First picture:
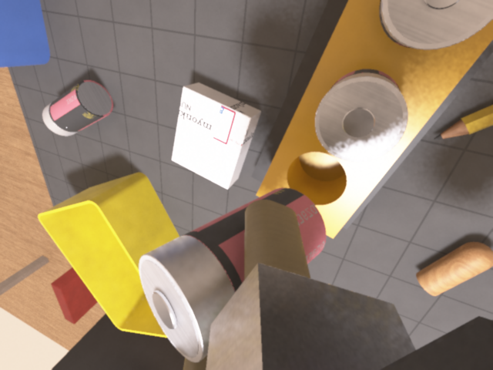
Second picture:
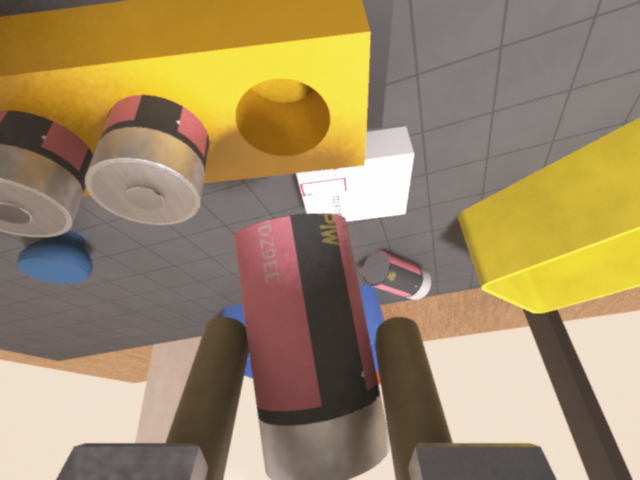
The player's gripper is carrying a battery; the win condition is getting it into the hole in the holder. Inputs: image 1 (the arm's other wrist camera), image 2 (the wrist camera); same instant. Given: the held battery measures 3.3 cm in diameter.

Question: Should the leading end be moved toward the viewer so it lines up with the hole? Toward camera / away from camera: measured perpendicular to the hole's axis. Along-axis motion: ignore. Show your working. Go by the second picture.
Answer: The second picture: leading end at (290, 229), hole at (283, 121)
The first picture: leading end at (292, 223), hole at (315, 180)
Let g be the gap along the axis, d the offset away from the second picture's camera, and s the offset to the right in the second picture
s ≈ 1.6 mm
In the second picture it looks 29.7 mm out along the axis: 0.64 g + 0.77 d - 0.01 s = 29.7
In the first picture it looks -2.5 mm across the axis (right is positive): -0.95 d - 0.3 s = -2.5
Solving: g = 43.9 mm, d = 2.1 mm
Final answer: Yes
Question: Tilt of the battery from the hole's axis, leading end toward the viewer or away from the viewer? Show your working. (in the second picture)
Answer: If it were straight, the battery would be seen about 57° from end-on
It's seen about 77° from end-on
Its rear end leans 77 - 57 = 20° away from the viewer, so its leading end points toward the viewer
Final answer: Toward
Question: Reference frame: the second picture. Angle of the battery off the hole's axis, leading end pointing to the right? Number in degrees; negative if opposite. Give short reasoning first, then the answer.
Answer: Leading end at (290, 229)
50 mm back along its center line: (320, 409)
If it were straight, that would be at (295, 421)
The difference has a component of 28.6 px to the right
At about 4.12 px/mm, that's 28.6 / 4.12 = 6.9 mm
Its rear end leans asin(6.9 / 50) = 8° that way, so its leading end points to the left
Final answer: -8
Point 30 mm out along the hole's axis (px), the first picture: (304, 207)
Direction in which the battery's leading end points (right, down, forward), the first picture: [0.70, -0.30, 0.65]
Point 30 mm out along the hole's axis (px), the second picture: (284, 187)
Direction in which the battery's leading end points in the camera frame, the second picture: [-0.17, -0.97, 0.18]
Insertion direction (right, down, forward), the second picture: [-0.06, -0.85, 0.52]
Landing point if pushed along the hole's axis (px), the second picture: (288, 126)
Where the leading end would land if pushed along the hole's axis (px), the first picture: (311, 179)
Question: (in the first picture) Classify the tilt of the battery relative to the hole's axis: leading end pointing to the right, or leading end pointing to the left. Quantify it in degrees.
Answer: Right, 22 degrees
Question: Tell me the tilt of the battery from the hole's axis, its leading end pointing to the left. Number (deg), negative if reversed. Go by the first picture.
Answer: -22
